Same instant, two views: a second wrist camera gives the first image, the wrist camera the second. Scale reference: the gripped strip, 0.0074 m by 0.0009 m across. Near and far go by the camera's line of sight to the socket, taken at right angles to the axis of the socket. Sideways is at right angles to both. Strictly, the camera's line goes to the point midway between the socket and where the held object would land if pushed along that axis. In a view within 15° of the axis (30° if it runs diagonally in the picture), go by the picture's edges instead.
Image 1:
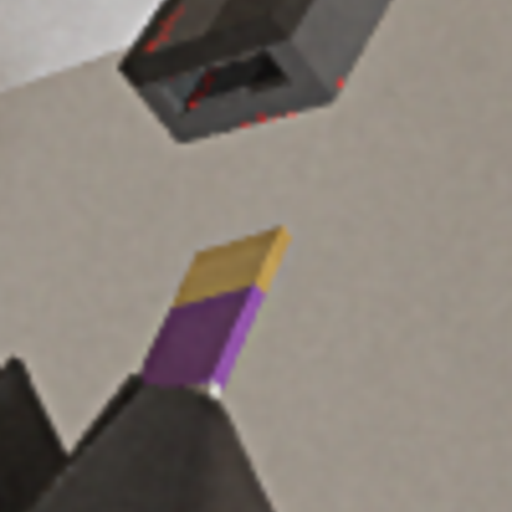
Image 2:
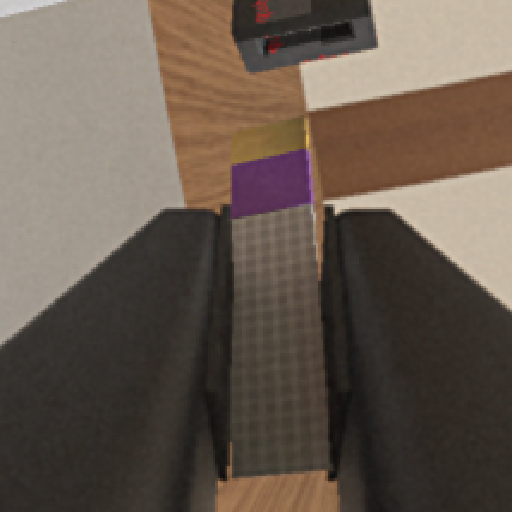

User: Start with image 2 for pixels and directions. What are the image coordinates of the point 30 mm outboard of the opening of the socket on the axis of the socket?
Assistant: (318, 378)

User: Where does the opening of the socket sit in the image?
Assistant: (305, 39)

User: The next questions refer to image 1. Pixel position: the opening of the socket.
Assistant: (220, 83)

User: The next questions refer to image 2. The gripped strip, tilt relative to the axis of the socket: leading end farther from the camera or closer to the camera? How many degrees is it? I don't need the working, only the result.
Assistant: farther, 0.5°

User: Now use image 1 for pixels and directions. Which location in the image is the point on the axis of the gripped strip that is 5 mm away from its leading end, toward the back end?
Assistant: (208, 317)

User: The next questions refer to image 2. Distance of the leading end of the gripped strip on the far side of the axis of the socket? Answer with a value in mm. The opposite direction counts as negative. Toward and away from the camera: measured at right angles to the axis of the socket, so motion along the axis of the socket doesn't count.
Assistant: 10.3

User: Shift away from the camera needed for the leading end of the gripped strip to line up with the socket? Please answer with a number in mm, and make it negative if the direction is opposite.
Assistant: -10.3

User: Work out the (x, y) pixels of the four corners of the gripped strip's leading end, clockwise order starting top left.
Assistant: (231, 132), (304, 115), (306, 120), (234, 137)

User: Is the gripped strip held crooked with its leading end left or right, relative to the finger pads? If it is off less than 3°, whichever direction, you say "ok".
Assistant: ok

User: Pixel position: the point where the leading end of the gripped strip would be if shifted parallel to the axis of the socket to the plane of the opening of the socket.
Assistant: (269, 117)

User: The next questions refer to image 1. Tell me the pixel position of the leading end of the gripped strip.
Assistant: (243, 244)

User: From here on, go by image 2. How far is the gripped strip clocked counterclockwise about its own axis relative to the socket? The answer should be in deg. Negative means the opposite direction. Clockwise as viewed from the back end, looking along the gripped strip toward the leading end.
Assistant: 2.8

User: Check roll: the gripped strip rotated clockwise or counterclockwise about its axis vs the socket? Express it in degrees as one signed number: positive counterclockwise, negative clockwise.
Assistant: 2.8

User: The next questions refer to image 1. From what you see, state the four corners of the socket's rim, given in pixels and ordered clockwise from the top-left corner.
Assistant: (161, 87), (266, 55), (284, 79), (179, 109)

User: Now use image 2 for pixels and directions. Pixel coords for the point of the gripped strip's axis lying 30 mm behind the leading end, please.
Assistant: (280, 436)

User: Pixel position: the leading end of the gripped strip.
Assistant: (269, 126)

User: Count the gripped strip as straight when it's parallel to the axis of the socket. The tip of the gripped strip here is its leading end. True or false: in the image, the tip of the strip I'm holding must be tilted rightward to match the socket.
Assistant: True

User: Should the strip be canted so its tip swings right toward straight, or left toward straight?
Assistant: Right

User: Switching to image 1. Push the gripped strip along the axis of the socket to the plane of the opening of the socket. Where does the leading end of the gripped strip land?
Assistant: (252, 227)

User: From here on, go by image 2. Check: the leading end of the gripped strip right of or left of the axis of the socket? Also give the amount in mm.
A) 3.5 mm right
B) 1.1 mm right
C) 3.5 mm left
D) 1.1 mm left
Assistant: C

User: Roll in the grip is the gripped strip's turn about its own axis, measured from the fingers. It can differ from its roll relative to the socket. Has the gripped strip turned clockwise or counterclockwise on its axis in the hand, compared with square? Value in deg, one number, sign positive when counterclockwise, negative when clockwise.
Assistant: 18.0

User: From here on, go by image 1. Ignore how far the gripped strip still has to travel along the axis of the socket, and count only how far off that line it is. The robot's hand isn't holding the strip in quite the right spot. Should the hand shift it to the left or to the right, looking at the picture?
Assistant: It should shift it to the left.

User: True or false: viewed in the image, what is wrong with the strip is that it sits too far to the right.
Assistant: True
